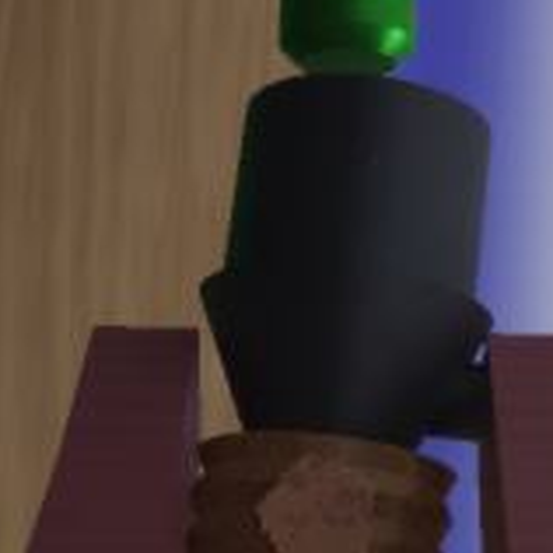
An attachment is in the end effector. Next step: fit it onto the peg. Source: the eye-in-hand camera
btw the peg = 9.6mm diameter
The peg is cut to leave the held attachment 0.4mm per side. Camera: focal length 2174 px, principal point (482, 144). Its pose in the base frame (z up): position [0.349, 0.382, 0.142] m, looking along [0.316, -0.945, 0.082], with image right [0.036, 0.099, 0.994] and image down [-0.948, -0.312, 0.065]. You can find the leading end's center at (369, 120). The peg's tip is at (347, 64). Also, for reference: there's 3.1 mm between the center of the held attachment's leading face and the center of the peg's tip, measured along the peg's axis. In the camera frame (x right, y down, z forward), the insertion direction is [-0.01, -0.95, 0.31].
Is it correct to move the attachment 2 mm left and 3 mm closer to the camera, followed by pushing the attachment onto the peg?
Not yet. Tilt the attachment's back end 6° right and 3° farther from the camera, pivoting on its leading end. Then make that move, and guide it straight on.
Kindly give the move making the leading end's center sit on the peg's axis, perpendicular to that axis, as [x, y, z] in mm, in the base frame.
[-0.1, 2.8, -1.7]
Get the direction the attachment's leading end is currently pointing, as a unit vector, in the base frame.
[1.00, -0.04, 0.06]
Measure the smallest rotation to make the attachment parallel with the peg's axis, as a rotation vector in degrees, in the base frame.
[0, 7, 2]
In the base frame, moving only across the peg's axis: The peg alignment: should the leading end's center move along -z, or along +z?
-z
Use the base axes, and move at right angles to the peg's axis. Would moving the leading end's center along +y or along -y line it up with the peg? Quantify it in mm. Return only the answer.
+y, 3 mm
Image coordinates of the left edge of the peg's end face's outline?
(298, 64)
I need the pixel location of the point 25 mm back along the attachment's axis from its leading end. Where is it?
(326, 468)
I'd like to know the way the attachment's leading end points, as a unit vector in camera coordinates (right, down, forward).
[0.10, -0.93, 0.36]
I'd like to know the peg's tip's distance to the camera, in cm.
15.2 cm
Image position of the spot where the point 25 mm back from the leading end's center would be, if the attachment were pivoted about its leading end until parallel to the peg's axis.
(369, 474)
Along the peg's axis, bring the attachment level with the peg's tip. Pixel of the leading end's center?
(370, 78)
